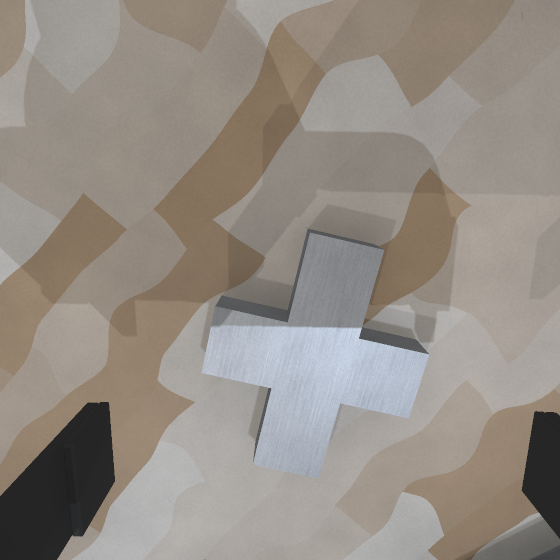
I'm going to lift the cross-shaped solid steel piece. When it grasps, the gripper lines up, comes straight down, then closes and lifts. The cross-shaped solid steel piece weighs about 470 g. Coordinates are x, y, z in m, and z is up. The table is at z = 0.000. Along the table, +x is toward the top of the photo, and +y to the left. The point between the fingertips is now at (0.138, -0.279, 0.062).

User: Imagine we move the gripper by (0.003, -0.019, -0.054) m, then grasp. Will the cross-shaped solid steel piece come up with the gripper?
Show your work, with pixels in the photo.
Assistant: Open fingertips: (217, 351) and (496, 357)
Their height above the table: 0.009 m
Way in: a finger hits the cross-shaped solid steel piece at (214, 375).
Answer: No
